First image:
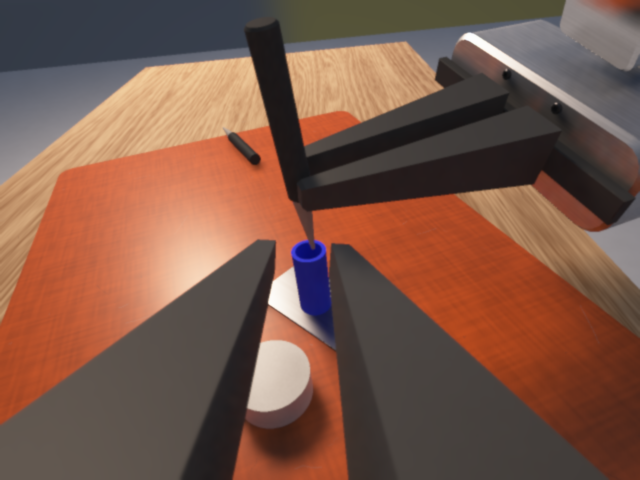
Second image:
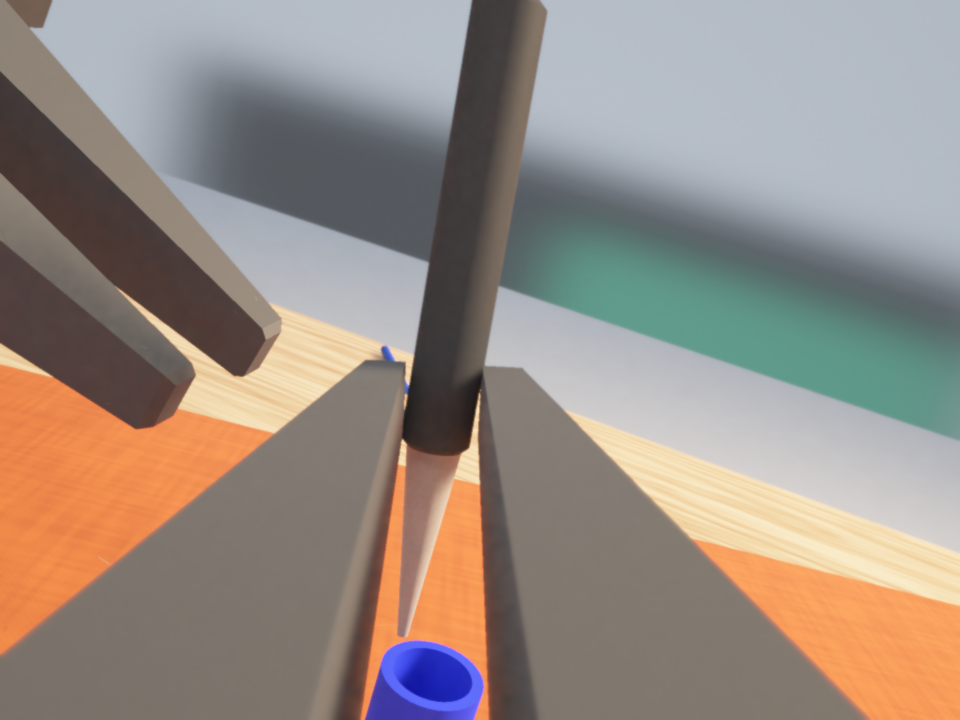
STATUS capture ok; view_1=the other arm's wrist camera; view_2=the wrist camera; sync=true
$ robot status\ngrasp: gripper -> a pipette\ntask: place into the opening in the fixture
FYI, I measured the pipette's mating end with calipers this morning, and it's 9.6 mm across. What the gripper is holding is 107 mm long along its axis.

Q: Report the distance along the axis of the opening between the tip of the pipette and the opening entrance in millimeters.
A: 7 mm
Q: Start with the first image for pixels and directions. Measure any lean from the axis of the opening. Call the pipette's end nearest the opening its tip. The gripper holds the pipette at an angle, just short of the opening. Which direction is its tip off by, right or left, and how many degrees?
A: Right, 4 degrees
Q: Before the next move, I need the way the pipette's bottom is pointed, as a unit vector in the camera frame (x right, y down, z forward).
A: [0.15, 0.70, 0.70]
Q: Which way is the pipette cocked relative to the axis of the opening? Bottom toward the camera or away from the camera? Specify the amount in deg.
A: Away, 7°
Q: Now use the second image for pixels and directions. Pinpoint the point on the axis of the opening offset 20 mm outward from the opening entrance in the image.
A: (462, 577)
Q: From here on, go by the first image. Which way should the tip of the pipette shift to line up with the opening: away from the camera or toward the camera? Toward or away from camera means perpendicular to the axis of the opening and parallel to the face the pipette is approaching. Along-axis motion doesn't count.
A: Away
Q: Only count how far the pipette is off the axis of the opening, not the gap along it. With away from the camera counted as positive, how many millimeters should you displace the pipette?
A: 7 mm
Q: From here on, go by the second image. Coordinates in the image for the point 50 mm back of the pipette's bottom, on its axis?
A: (449, 358)
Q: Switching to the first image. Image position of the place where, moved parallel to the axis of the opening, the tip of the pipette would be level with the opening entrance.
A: (314, 258)
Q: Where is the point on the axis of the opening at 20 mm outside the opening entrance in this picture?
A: (304, 220)
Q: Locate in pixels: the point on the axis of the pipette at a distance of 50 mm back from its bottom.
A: (294, 167)
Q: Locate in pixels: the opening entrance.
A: (308, 250)
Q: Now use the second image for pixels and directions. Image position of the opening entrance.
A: (432, 673)
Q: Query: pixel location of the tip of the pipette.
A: (402, 634)
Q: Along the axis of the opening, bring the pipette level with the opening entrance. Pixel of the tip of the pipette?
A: (392, 667)
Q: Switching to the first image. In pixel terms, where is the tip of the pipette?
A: (313, 248)
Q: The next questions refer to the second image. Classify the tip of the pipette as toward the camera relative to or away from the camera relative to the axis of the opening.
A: Toward
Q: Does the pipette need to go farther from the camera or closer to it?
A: Farther from the camera, by 2 mm.
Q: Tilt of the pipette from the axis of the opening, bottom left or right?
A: Right
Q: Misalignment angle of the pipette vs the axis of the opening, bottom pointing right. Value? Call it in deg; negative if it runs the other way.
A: 6
